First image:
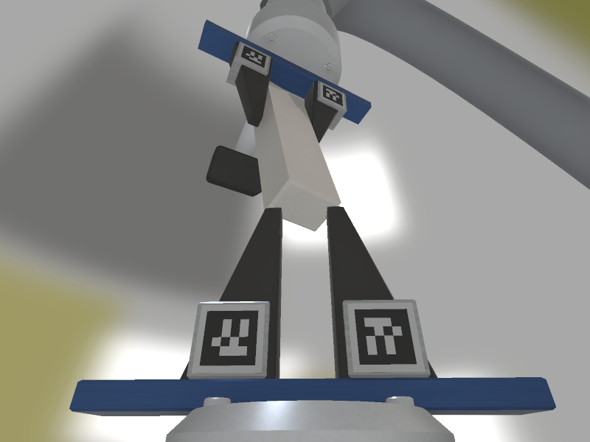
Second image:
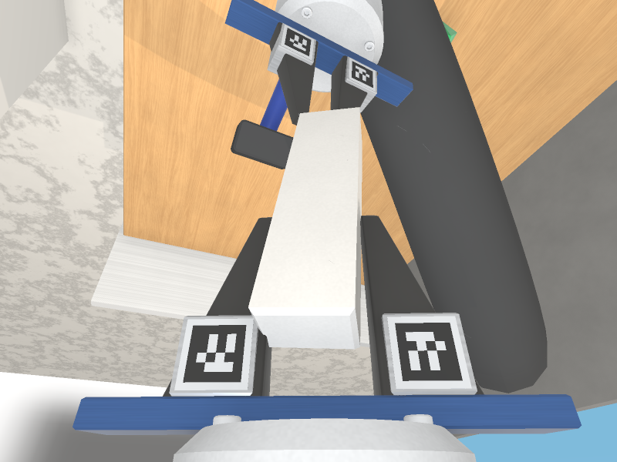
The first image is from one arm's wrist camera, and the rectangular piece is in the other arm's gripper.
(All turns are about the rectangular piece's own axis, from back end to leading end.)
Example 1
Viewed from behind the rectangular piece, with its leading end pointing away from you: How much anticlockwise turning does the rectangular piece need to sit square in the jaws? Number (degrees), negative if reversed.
-8
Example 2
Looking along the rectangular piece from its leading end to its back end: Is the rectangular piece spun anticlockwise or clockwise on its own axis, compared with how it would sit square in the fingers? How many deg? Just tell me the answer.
Clockwise, 8°
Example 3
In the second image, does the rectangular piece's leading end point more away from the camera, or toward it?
Away
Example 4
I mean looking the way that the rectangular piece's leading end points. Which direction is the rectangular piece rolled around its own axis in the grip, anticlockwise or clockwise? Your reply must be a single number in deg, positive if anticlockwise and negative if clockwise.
8
